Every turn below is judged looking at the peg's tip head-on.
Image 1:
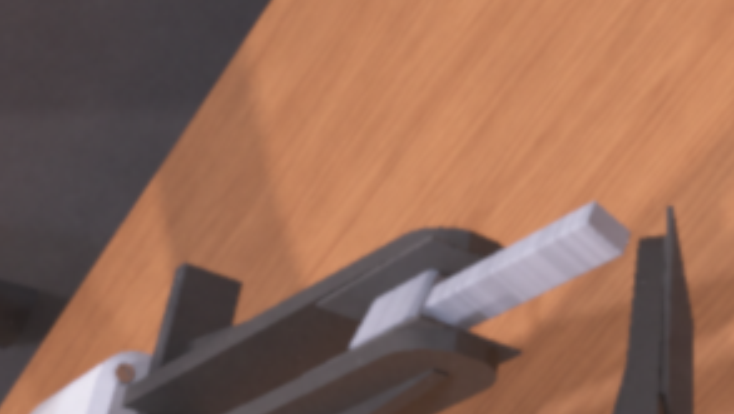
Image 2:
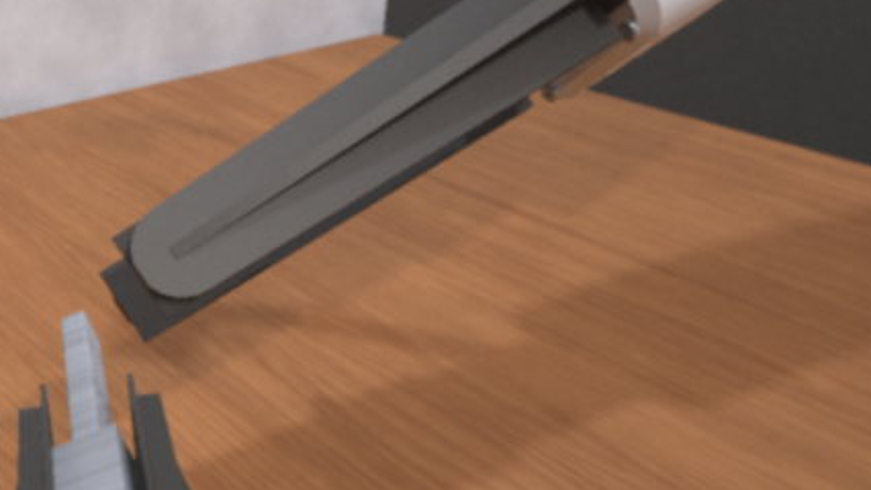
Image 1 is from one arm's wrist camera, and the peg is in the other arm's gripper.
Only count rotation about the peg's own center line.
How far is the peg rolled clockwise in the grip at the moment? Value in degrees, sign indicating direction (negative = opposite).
18

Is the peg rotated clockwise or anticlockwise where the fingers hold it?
Clockwise

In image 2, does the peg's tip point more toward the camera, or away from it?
Away
